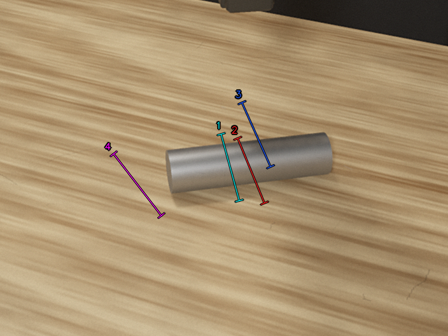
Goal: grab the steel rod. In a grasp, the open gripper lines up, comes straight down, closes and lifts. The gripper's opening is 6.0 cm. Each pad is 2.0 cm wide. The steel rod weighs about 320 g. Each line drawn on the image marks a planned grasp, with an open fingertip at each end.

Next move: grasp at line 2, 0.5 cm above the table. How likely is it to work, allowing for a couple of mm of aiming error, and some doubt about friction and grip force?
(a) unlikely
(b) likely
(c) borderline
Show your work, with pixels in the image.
Open fingertips: [237, 138] and [264, 203]
Way in: clear.
The fingers overlap it by 1.9 cm from their tips.
Width at the pads: 2.4 cm
Once gripped, the pads press on it head-on.
Weight: about 320 g
Center of mass: [248, 162], 0.2 cm horizontally from the middle of where it's gripped
The pads can hold that.
Answer: b
